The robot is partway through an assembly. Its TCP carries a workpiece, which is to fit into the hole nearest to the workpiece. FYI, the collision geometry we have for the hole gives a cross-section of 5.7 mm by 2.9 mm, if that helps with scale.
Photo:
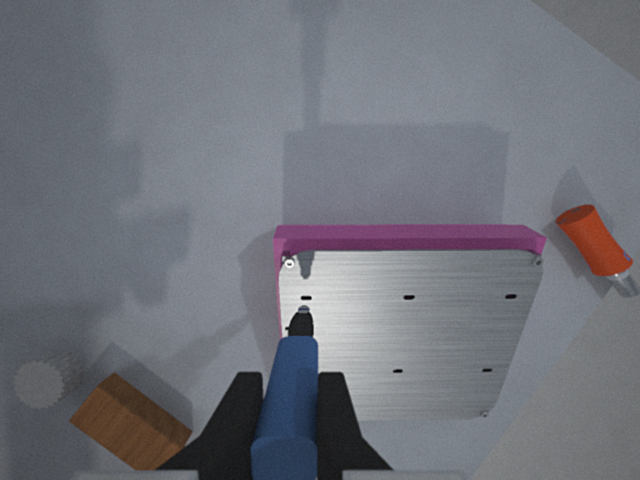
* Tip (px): [304, 306]
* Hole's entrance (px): [306, 298]
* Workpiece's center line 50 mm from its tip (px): [294, 381]
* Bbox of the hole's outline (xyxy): [300, 295, 312, 300]
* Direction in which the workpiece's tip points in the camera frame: [0.00, -0.19, 0.98]
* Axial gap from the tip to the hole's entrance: 10.6 mm

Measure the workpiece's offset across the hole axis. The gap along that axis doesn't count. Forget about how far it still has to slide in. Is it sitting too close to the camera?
Yes

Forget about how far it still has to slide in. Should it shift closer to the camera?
No

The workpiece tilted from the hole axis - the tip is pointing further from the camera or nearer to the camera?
Further

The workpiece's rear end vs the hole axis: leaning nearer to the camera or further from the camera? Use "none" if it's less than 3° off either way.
Nearer

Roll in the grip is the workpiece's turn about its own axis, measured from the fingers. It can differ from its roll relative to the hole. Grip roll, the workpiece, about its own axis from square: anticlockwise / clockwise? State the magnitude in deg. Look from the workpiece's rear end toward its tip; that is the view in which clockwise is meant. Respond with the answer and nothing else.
0°

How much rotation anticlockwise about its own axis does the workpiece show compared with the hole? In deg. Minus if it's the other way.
0

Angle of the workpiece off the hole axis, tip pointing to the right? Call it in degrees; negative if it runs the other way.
2

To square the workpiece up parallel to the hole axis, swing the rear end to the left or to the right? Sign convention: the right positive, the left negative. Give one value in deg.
2
